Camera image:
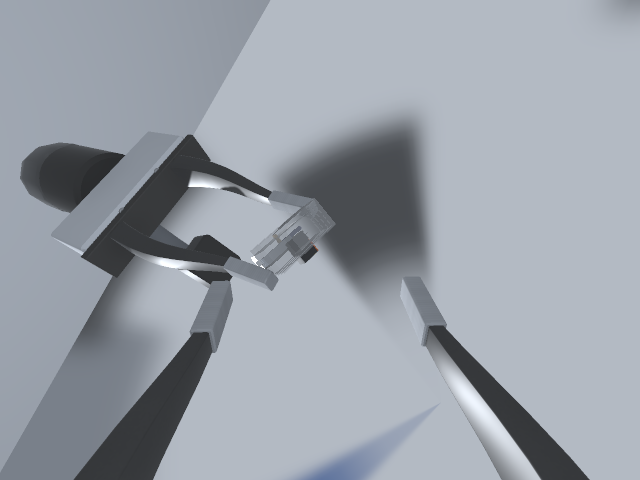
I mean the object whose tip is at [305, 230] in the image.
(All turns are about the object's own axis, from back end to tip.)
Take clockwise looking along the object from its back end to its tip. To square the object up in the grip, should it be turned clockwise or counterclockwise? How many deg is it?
16.7° clockwise

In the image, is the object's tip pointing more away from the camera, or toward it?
toward
